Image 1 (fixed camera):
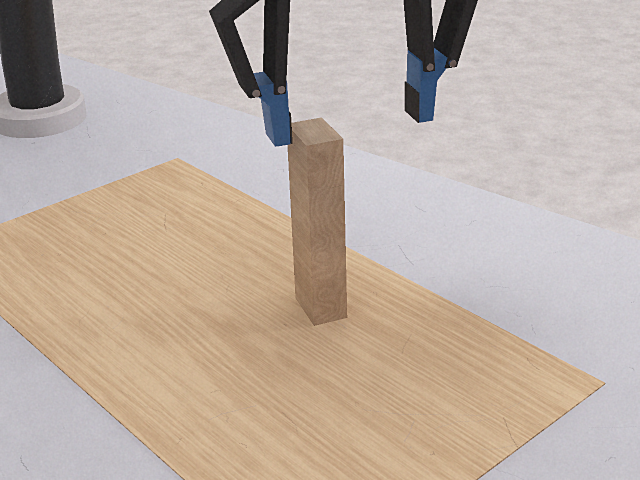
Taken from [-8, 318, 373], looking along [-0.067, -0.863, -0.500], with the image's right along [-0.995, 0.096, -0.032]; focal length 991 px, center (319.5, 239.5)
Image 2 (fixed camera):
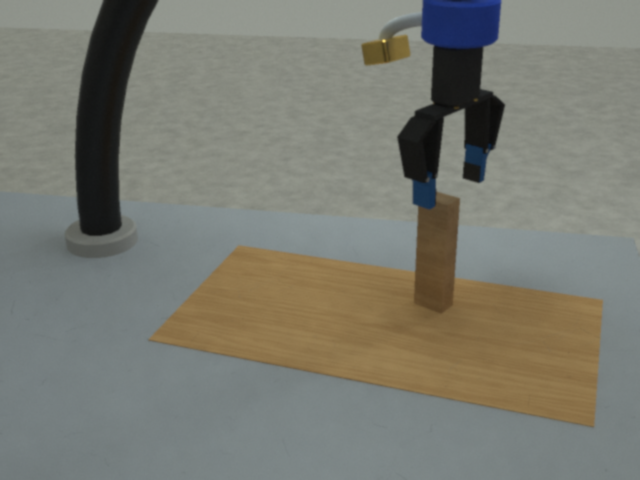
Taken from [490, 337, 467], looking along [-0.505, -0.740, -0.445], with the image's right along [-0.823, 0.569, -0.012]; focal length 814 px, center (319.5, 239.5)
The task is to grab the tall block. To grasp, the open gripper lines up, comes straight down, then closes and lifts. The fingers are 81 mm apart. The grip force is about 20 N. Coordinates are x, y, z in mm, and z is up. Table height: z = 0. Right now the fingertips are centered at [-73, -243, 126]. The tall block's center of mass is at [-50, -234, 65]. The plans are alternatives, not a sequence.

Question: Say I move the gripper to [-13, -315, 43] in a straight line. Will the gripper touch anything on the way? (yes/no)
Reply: no

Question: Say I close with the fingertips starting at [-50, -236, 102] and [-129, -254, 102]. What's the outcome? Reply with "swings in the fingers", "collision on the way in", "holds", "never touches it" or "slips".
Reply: collision on the way in

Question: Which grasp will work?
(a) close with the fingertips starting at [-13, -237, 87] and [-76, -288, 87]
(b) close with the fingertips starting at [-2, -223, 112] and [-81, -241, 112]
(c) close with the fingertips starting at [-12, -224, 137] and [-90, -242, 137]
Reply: (b)

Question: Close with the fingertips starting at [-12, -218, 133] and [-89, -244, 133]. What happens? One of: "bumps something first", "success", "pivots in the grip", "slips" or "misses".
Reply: misses

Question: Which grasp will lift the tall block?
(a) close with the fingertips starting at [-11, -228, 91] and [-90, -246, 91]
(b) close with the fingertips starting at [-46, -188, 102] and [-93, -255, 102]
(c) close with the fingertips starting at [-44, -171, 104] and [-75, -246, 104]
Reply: (a)

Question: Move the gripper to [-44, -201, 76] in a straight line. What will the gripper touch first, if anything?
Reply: Nothing

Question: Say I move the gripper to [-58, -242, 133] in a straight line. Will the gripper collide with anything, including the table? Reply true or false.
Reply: false
